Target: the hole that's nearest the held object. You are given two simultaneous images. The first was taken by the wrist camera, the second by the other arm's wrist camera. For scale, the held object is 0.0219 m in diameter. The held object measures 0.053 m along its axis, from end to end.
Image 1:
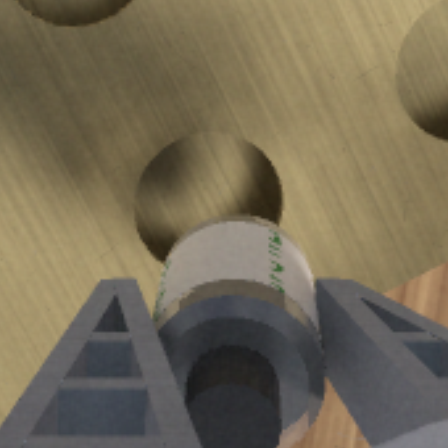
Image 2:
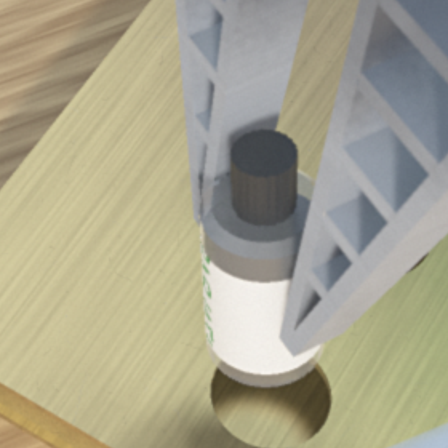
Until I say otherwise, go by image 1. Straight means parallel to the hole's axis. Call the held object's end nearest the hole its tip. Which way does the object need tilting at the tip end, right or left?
Left
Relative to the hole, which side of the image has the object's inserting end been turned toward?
Right
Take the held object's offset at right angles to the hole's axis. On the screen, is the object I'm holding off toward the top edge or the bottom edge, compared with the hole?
bottom
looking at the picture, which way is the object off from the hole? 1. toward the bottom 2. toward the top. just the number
1
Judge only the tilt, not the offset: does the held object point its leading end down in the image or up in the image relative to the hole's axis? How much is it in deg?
up, 1°
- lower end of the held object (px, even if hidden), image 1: [236, 282]
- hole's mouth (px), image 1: [208, 205]
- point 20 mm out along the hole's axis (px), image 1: [229, 237]
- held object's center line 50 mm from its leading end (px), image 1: [231, 418]
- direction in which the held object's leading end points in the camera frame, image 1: [0.17, -0.31, 0.94]
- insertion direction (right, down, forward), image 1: [-0.01, -0.30, 0.96]
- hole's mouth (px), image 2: [270, 393]
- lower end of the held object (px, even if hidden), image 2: [264, 345]
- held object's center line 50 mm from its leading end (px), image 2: [264, 164]
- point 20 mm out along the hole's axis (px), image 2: [283, 348]
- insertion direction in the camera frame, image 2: [0.04, 0.52, 0.85]
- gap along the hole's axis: 26.2 mm
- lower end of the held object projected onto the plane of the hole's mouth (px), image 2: [250, 405]
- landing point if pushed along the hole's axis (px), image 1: [208, 235]
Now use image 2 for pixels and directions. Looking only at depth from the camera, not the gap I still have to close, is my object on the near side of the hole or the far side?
It's on the near side.
